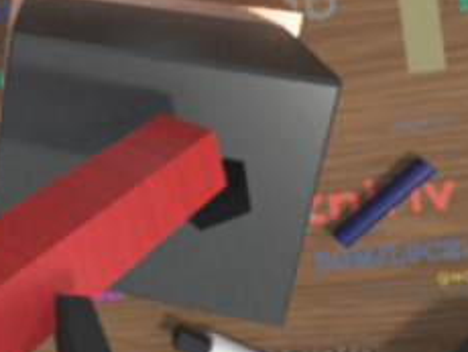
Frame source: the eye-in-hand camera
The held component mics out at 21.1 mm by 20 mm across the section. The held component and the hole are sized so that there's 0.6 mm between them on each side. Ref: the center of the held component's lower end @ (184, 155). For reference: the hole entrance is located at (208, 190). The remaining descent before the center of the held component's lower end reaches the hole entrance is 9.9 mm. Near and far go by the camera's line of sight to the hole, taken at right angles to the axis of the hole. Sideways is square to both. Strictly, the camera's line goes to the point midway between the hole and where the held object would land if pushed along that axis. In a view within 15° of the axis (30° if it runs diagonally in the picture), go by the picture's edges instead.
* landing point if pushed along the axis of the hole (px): (179, 138)
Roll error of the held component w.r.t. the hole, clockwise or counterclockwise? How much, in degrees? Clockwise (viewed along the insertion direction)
5 degrees counterclockwise
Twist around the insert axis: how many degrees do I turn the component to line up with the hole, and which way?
5°, clockwise
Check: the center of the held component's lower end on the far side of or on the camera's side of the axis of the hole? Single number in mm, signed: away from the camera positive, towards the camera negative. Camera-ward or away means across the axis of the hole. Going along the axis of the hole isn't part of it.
-15
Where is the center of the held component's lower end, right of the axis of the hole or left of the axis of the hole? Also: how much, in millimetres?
3 mm left
